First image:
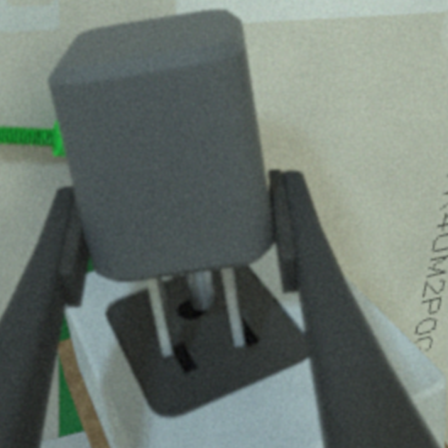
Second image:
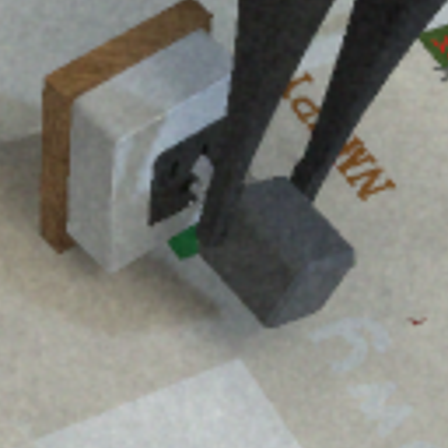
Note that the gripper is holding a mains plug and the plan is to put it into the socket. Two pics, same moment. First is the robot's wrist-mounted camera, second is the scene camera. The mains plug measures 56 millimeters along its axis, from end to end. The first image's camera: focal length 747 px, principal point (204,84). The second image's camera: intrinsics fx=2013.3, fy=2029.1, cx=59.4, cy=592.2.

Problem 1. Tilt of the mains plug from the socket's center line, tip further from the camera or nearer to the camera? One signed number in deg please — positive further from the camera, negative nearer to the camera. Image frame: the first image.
-7
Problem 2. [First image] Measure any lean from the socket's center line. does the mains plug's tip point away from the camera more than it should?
no
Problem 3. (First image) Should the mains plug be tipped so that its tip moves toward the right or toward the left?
Its tip should move toward the left.
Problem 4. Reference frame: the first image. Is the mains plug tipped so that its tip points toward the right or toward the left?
Its tip points toward the right.
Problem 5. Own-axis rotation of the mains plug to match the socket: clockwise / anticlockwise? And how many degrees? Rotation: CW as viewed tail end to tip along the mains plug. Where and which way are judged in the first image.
24° anticlockwise
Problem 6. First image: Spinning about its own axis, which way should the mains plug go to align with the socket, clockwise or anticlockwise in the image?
It should go anticlockwise.
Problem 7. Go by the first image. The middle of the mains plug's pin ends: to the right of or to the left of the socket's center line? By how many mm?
0.2 mm right
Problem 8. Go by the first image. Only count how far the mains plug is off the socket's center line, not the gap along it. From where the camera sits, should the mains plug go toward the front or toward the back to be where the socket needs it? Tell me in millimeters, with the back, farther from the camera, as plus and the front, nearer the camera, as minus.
+4.3 mm
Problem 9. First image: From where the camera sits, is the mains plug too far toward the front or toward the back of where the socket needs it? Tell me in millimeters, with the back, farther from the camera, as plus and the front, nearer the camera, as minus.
-4.3 mm
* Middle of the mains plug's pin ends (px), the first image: (204,323)
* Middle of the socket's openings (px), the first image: (203,327)
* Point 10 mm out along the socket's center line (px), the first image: (197,286)
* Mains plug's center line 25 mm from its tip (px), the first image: (180,202)
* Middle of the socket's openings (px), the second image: (188,172)
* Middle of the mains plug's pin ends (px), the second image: (201,170)
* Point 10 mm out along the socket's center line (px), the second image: (208,191)
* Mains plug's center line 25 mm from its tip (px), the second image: (251,225)
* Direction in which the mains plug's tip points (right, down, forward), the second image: [-0.61, -0.74, 0.28]
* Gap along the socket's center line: 4.9 mm
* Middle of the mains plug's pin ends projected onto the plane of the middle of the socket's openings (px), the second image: (191,161)
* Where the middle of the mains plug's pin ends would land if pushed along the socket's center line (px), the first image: (207,343)
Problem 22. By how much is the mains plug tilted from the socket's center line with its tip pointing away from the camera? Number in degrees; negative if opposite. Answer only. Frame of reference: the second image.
-6
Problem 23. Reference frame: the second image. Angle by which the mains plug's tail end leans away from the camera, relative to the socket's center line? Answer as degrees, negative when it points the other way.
6
